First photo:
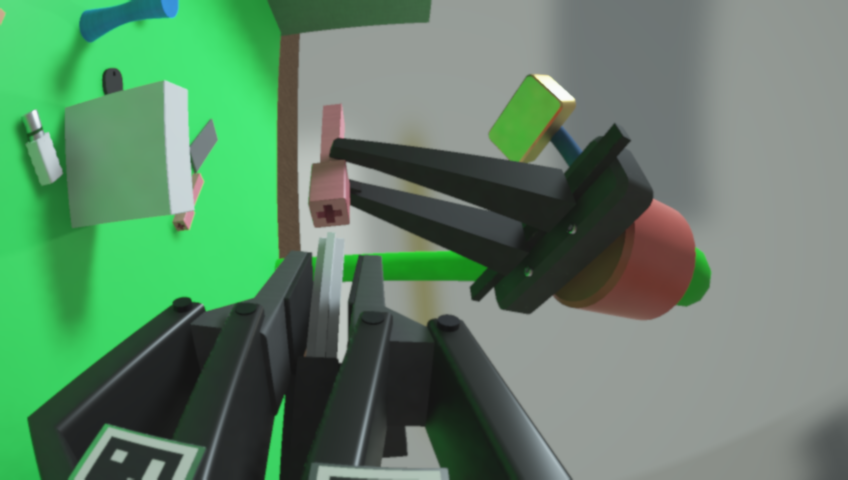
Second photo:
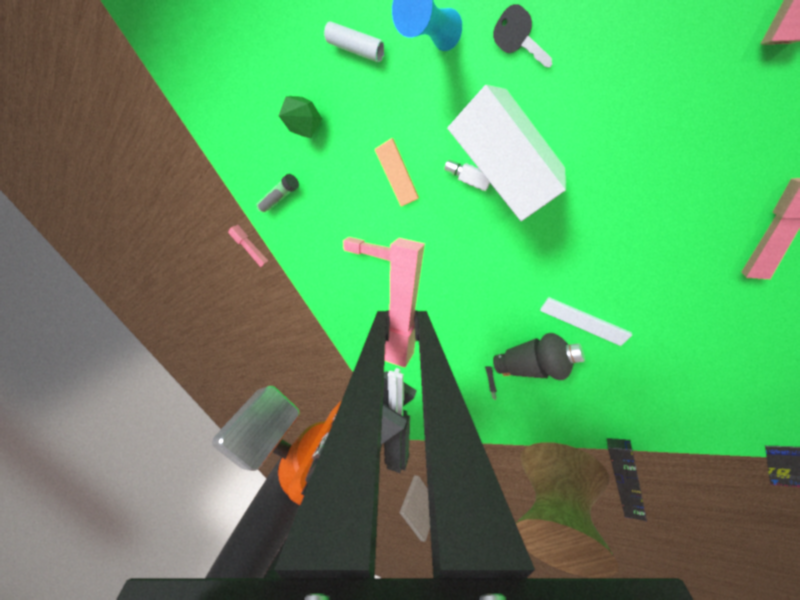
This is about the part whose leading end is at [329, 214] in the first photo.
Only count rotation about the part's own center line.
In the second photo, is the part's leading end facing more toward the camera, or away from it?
Away
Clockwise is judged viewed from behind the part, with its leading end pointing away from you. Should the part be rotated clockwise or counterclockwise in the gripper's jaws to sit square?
Counterclockwise
